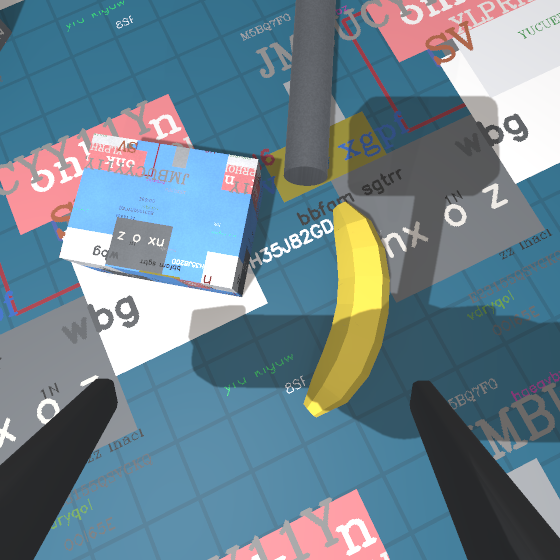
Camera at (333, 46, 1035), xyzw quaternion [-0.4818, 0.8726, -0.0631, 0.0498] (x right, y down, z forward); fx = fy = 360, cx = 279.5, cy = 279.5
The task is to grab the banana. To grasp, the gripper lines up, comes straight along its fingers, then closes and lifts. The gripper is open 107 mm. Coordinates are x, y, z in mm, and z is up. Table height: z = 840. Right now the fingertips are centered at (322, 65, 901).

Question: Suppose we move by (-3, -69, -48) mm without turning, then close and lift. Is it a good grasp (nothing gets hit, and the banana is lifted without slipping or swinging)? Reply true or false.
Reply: true
